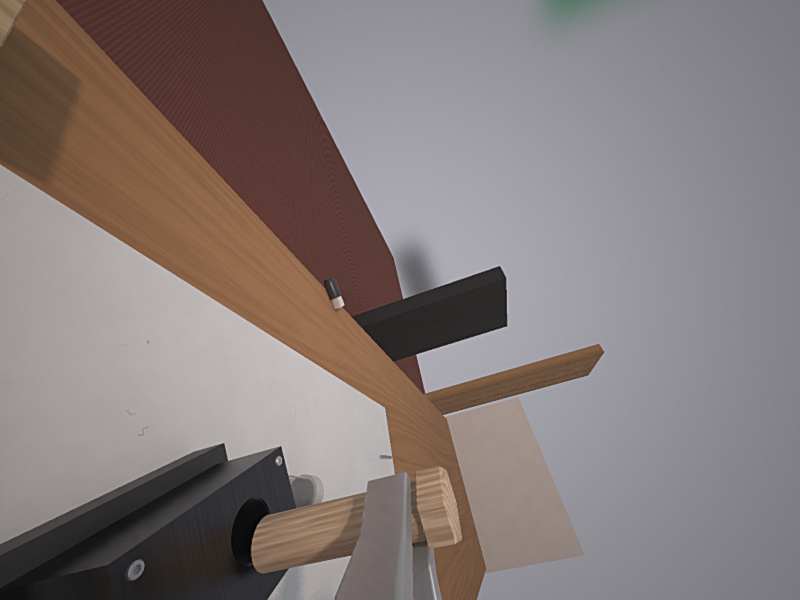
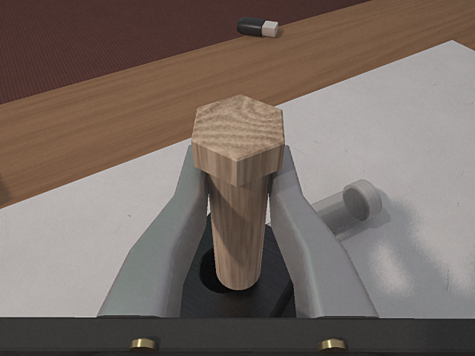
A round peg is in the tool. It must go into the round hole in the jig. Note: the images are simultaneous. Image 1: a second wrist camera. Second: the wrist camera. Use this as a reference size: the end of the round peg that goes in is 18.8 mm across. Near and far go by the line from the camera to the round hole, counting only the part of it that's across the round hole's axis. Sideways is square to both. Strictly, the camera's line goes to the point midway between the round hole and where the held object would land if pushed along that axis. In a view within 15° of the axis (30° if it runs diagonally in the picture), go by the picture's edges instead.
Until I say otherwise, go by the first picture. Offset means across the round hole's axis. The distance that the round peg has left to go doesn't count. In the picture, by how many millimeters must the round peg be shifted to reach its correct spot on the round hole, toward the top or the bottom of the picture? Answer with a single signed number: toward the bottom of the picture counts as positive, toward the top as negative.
-5.5 mm

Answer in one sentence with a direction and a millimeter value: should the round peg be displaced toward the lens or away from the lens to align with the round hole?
It should be displaced 3.8 mm toward the lens.

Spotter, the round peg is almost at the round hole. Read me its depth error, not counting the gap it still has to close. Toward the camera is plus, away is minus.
-3.8 mm
